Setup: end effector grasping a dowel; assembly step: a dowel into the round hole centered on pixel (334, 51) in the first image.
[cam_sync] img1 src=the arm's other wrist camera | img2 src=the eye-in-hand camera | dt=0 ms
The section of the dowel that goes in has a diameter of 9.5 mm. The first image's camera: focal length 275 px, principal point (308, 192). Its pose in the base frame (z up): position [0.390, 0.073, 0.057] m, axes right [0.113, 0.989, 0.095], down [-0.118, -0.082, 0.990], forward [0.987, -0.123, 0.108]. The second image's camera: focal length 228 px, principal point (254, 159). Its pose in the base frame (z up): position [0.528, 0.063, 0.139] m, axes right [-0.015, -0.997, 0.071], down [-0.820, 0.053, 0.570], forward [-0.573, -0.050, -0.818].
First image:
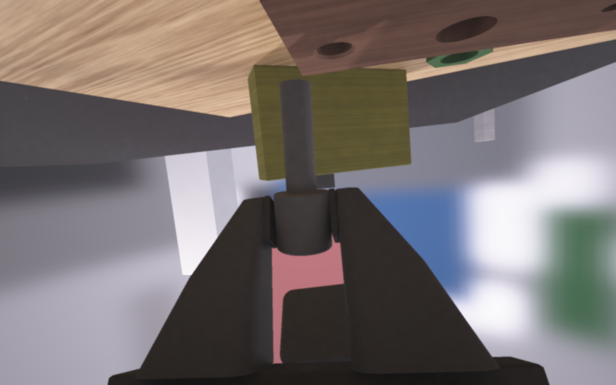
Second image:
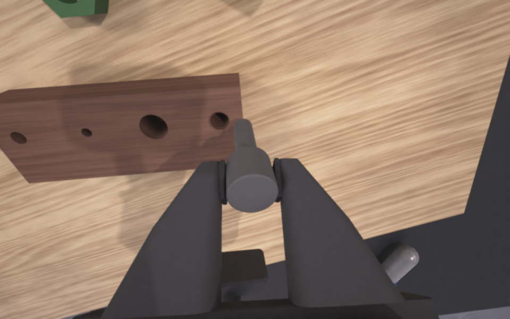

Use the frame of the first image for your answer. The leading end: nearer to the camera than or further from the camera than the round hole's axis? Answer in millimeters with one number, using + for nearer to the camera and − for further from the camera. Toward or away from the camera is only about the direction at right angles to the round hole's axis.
-1.0
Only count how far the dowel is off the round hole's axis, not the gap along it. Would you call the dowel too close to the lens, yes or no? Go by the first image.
No
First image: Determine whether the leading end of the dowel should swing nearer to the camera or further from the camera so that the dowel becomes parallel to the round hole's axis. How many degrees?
0°
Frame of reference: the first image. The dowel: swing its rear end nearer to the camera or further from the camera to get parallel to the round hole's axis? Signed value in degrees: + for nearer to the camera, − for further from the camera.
0
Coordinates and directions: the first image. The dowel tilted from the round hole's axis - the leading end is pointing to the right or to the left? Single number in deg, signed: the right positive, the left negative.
2
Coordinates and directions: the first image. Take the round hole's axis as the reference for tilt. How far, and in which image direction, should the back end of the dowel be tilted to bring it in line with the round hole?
2° to the right
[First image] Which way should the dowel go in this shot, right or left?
It should go right.
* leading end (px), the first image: (294, 84)
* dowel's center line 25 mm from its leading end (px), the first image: (300, 167)
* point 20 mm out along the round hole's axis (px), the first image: (340, 121)
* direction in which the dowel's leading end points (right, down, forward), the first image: [-0.06, -0.99, -0.11]
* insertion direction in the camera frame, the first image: [-0.10, -0.99, -0.11]
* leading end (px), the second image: (243, 127)
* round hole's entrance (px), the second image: (219, 122)
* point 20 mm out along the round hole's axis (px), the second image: (217, 140)
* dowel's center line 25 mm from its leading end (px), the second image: (246, 153)
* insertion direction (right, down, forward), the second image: [-0.07, -0.57, 0.82]
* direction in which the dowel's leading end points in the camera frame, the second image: [-0.11, -0.57, 0.81]
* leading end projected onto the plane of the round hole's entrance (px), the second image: (242, 120)
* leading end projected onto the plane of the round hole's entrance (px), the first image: (292, 57)
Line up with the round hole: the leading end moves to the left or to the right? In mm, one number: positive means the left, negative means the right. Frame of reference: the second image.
12.4
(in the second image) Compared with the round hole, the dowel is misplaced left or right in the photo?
Right
